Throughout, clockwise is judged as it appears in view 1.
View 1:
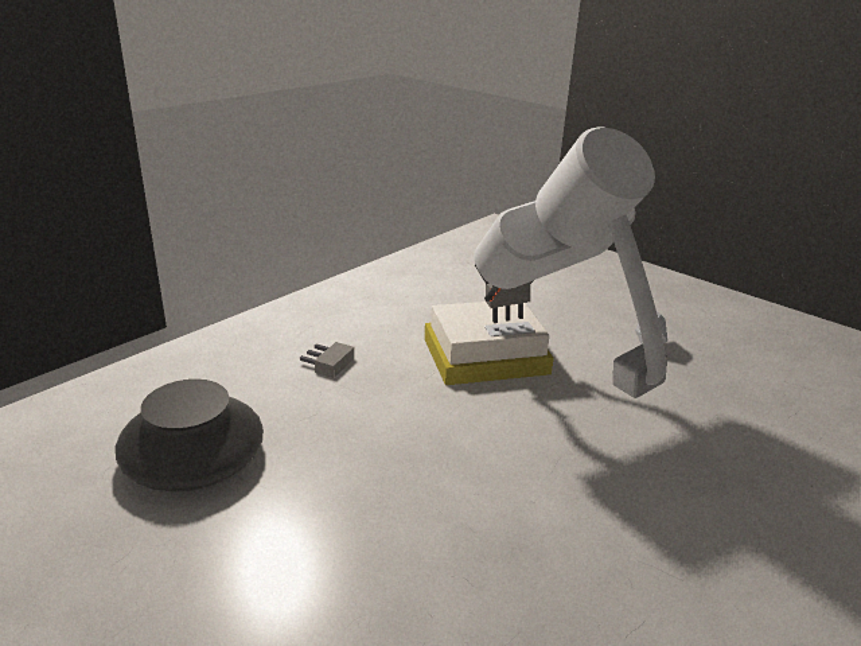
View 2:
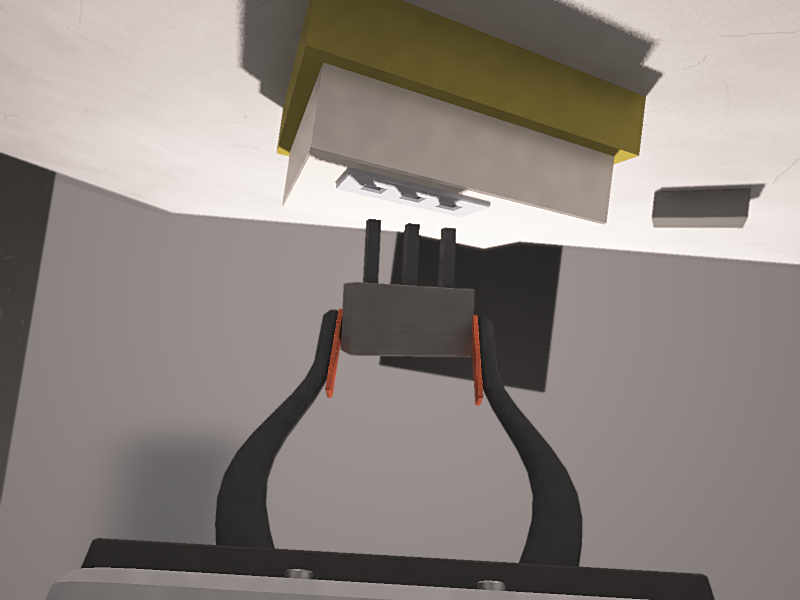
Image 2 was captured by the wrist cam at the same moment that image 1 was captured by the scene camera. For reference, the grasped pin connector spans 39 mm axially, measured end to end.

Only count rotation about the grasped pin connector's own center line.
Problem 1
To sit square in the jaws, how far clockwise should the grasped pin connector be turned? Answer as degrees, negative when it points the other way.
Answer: -20
